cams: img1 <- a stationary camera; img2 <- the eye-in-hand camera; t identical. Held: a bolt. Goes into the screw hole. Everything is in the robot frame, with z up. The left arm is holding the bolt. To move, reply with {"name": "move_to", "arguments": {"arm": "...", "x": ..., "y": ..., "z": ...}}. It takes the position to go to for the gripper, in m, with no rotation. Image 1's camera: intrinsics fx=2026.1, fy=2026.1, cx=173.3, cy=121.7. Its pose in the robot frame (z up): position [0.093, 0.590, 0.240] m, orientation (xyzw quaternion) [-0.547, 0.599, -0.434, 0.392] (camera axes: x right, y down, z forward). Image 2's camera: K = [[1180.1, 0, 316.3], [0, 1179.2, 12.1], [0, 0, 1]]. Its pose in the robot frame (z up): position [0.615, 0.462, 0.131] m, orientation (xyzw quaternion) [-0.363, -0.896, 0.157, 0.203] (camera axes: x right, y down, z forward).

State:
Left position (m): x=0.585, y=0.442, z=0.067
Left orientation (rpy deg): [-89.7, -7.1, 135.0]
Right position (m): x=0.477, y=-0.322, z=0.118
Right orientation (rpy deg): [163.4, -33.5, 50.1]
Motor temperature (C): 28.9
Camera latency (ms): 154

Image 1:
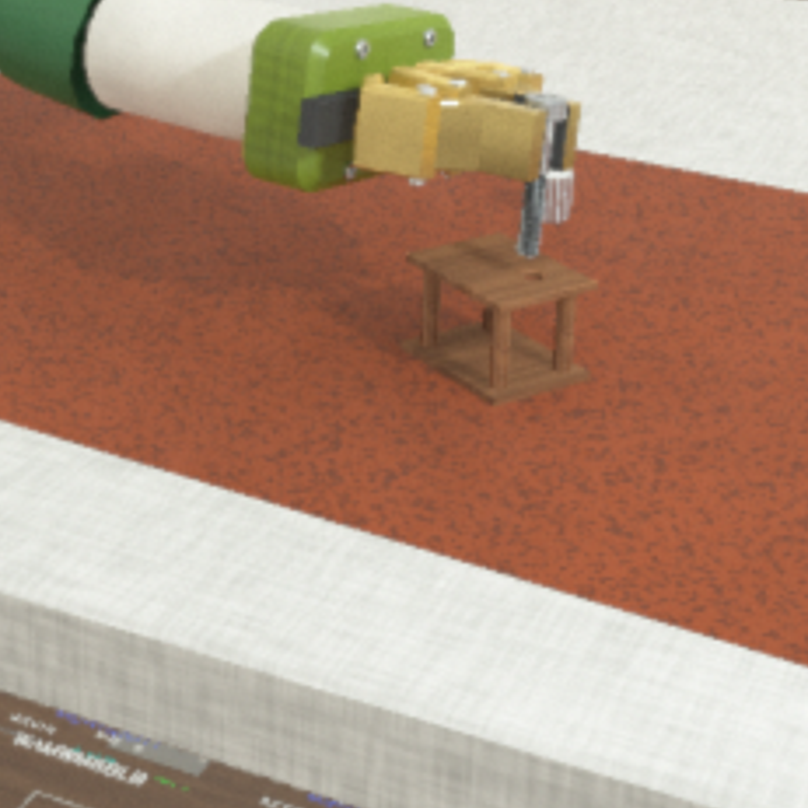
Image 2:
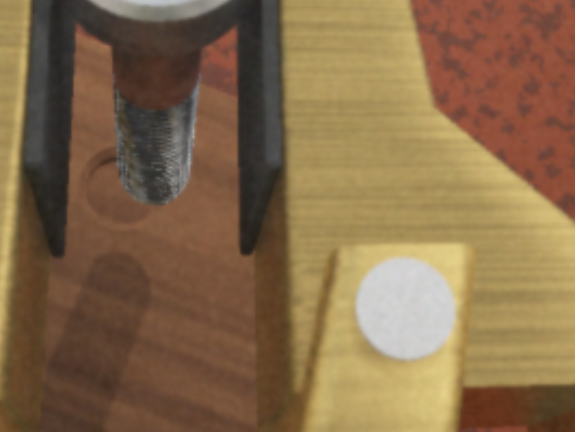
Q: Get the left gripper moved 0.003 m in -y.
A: {"name": "move_to", "arguments": {"arm": "left", "x": 0.585, "y": 0.439, "z": 0.067}}
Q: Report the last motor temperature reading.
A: 28.9 C
